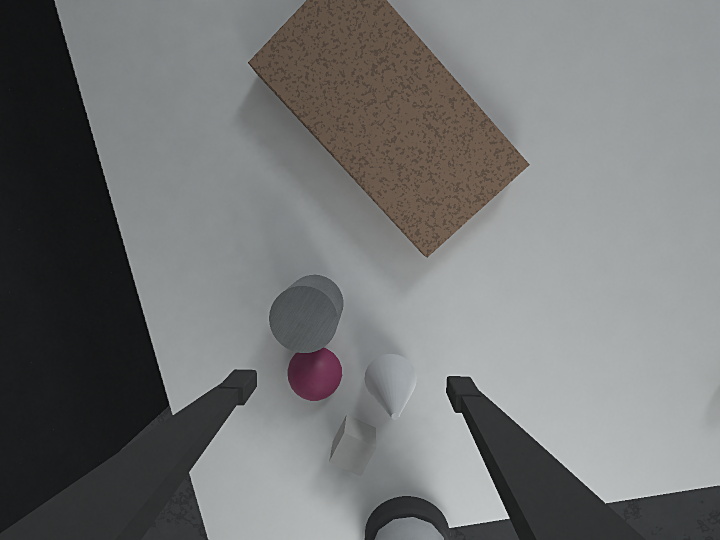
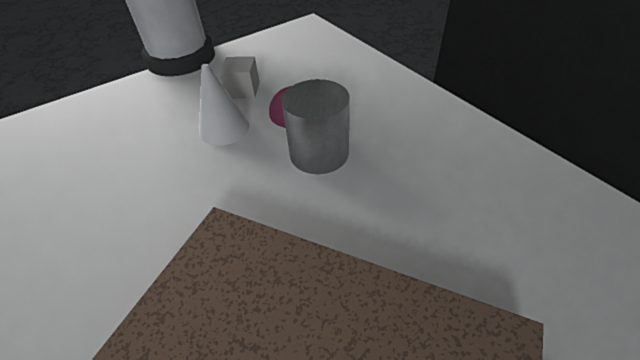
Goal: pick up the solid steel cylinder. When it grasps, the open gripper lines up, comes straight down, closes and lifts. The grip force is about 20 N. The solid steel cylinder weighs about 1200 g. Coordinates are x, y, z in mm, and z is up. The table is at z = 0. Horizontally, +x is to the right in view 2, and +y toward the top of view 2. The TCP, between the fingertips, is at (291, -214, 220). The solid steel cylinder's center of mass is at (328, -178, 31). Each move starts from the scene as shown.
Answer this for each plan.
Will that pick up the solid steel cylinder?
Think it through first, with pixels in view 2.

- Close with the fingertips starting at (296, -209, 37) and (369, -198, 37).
Open fingertips: (278, 147) and (366, 135)
Their height above the table: 37 mm
Way in: clear.
The fingers overlap it by 25 mm from their tips.
They meet a corner or a slope.
That's too steep for friction to hold.
Answer: No

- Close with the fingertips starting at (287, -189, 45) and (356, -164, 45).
Open fingertips: (268, 124) and (348, 103)
Their height above the table: 45 mm
Way in: clear.
The fingers overlap it by 17 mm from their tips.
Width at the pads: 56 mm
Once gripped, the pads press on it about 5° from head-on.
Weight: about 1200 g
Center of mass: (317, 127), 4 mm horizontally from the middle of where it's gripped
The pads can hold that.
Answer: Yes
